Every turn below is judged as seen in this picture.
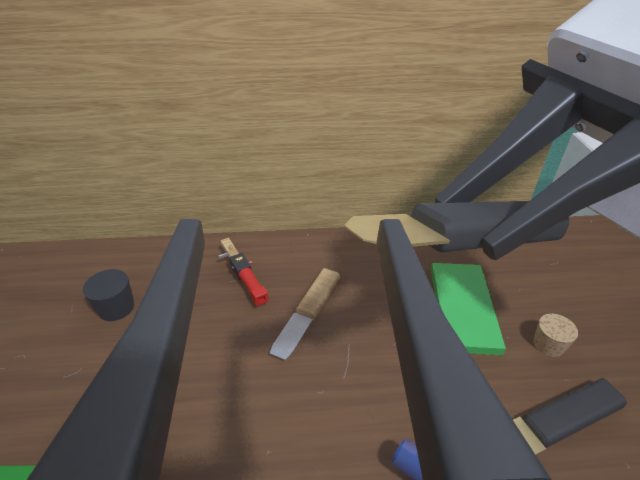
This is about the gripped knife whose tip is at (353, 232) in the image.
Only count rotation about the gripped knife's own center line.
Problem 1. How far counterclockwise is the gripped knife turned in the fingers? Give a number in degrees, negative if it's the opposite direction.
11
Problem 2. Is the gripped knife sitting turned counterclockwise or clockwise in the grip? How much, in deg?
Counterclockwise, 11 deg
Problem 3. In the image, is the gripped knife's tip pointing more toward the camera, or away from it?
Toward
